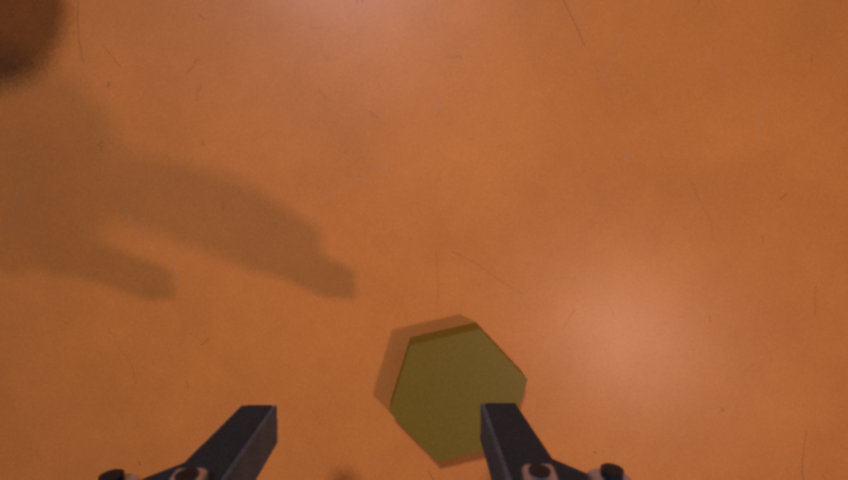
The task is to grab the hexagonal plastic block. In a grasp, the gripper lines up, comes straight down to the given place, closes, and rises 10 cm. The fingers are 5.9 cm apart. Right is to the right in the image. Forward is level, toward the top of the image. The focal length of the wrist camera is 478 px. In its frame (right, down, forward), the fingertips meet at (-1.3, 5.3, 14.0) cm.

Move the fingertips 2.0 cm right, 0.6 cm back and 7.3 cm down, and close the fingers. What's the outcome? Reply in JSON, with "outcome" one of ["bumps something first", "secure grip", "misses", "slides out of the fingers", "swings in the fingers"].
{"outcome": "bumps something first"}
